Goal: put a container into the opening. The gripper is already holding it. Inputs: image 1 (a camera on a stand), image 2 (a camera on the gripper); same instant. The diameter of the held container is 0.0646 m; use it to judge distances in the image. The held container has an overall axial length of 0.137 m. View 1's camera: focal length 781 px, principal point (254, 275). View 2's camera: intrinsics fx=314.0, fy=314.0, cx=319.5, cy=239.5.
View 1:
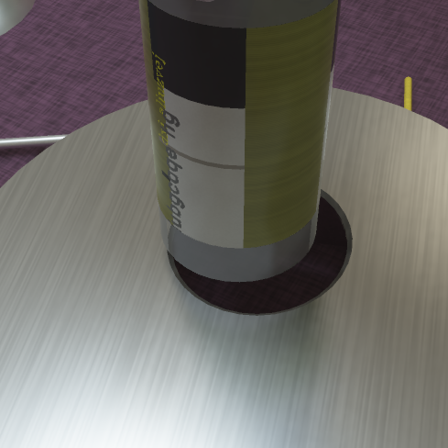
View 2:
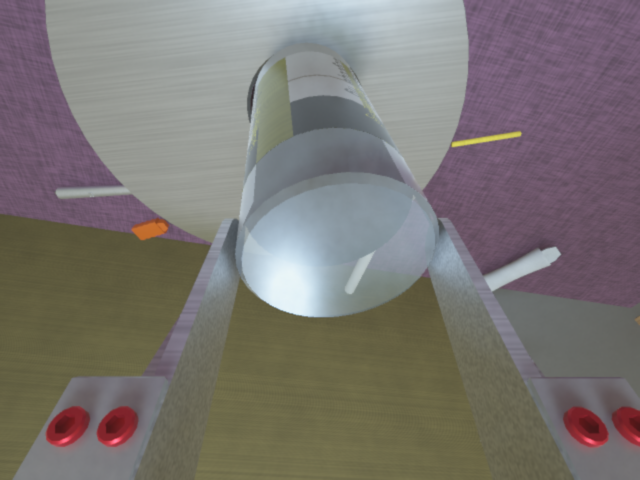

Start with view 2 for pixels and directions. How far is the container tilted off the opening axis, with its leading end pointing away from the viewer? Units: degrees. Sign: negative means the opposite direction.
-1

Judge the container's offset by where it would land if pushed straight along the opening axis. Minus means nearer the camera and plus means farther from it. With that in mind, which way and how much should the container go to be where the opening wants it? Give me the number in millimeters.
+9.2 mm

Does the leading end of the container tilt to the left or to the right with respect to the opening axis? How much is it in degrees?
6° left

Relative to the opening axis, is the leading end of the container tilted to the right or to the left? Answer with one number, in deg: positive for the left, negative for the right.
+6
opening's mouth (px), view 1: (259, 238)
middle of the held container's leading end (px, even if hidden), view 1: (238, 227)
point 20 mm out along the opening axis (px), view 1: (257, 206)
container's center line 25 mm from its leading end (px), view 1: (238, 181)
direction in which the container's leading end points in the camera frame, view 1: [-0.02, 0.68, 0.74]
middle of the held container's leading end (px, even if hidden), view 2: (306, 101)
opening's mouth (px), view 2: (306, 113)
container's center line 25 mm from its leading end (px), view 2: (310, 117)
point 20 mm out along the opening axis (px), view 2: (305, 126)
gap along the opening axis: 3.5 mm
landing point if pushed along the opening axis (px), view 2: (307, 99)
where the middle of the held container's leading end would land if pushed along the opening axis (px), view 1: (239, 233)

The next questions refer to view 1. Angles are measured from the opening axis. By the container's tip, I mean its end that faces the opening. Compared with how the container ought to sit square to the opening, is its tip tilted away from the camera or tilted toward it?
Toward it

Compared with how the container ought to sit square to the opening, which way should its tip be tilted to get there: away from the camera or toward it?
Away from the camera

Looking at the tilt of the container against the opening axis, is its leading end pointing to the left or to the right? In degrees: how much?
4° left

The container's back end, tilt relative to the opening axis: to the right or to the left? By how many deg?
4° right
